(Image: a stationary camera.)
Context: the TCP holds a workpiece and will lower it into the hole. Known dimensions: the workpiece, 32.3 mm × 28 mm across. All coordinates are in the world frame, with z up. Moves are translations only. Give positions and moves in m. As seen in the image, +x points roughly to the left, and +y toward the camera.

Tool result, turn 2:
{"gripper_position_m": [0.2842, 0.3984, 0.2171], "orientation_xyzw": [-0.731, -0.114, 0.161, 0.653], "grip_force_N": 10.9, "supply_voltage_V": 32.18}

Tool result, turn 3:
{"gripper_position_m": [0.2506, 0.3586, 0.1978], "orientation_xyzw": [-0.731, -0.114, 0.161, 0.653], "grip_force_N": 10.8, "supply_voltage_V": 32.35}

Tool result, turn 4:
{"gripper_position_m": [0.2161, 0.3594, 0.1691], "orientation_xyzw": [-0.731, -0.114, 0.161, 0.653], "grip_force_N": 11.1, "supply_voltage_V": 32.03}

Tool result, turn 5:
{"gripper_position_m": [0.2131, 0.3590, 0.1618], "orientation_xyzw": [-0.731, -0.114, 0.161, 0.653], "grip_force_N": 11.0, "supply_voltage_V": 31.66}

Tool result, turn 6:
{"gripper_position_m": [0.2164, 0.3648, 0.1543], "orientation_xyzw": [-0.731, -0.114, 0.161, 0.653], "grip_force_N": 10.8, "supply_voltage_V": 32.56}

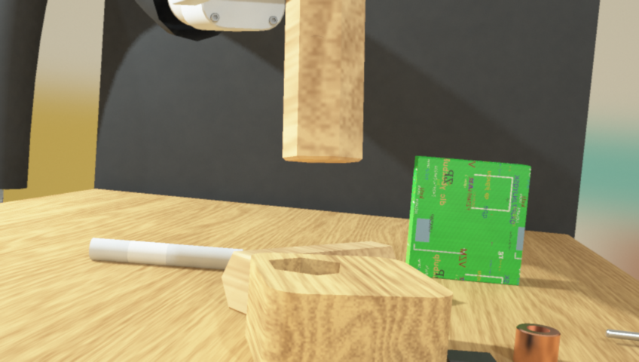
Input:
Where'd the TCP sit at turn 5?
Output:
[0.2131, 0.3590, 0.1618]
